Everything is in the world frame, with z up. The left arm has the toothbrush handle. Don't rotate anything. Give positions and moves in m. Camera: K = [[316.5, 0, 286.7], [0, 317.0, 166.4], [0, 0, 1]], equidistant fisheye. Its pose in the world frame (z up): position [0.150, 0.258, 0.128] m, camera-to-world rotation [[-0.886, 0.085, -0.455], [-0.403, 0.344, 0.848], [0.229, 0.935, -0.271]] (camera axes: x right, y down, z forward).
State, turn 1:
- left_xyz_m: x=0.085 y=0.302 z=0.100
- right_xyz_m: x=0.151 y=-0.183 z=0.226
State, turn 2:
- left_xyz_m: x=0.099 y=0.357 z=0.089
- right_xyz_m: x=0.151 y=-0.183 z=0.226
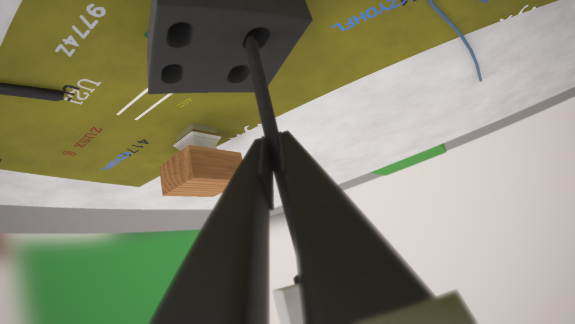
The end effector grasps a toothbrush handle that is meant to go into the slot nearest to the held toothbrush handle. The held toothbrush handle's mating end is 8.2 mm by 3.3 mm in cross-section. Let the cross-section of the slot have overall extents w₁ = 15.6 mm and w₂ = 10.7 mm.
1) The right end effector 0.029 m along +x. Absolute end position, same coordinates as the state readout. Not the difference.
x=0.180 y=-0.183 z=0.226

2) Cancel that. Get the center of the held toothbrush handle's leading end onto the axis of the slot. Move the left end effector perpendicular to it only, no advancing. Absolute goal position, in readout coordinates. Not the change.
x=0.096 y=0.357 z=0.089

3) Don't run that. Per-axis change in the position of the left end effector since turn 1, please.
x=0.014 y=0.055 z=-0.011
